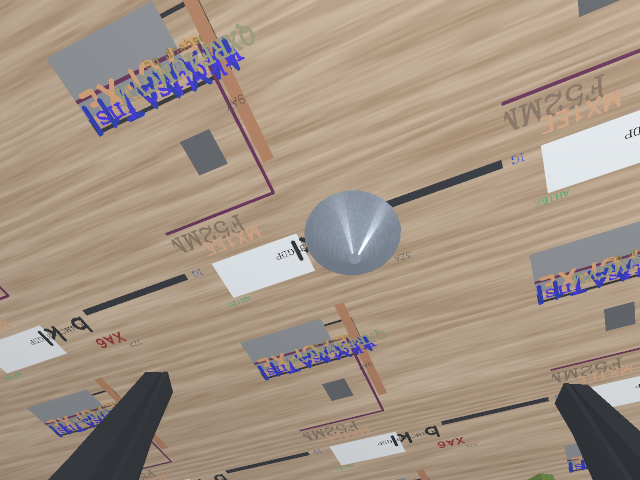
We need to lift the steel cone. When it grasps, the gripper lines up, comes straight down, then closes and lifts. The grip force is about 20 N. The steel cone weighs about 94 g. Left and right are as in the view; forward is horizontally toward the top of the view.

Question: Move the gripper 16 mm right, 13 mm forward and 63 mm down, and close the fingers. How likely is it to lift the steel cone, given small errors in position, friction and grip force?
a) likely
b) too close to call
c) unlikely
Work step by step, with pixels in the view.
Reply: Open fingertips: [265, 228] and [528, 234]
Their height above the table: 25 mm
Way in: clear.
Between the pads: nothing. They close 13 mm short of it.
Answer: c

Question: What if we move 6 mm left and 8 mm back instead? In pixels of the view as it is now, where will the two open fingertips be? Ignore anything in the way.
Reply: [154, 402] and [526, 413]

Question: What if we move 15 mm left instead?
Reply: [117, 380] and [502, 391]
